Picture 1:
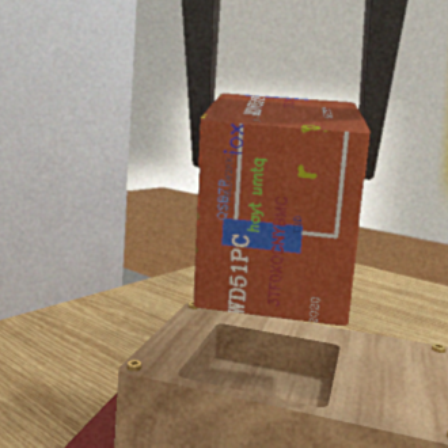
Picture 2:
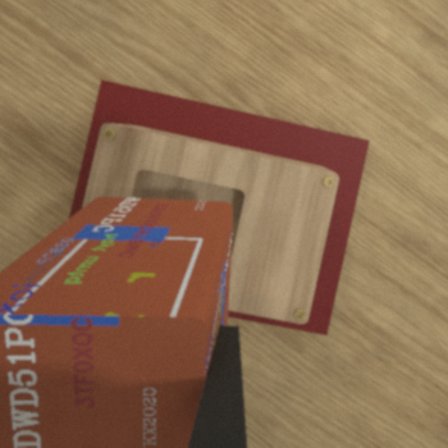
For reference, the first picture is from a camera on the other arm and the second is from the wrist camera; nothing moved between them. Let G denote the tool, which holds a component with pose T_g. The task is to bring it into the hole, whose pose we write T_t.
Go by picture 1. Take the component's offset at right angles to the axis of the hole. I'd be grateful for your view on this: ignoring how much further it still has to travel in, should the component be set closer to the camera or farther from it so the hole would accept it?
farther

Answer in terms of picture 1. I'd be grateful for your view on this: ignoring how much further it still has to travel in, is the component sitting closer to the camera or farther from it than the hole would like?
closer

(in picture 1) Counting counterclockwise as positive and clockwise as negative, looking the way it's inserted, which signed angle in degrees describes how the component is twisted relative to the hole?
9°

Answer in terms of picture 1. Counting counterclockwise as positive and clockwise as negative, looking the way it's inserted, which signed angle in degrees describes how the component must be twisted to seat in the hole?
-9°

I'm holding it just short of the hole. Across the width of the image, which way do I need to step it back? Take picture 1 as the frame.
To the left.

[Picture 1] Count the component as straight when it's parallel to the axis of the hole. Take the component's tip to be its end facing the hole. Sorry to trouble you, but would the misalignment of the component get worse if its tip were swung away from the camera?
Yes
